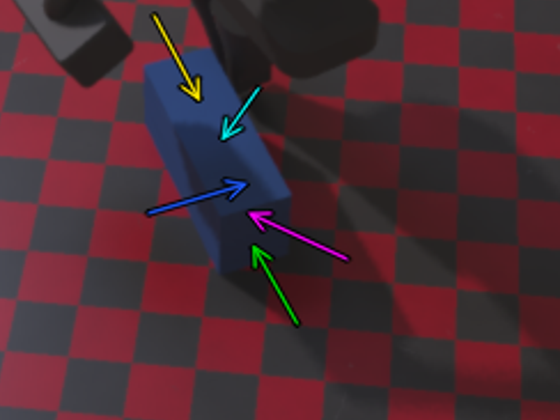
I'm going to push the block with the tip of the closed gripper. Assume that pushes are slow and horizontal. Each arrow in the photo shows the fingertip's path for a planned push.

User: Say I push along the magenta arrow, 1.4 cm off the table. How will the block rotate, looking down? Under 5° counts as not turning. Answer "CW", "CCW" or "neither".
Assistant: CW

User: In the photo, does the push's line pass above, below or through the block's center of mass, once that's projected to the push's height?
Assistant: Below it

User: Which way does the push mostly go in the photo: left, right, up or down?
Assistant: left

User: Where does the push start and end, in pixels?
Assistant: From (347, 259) to (250, 213)
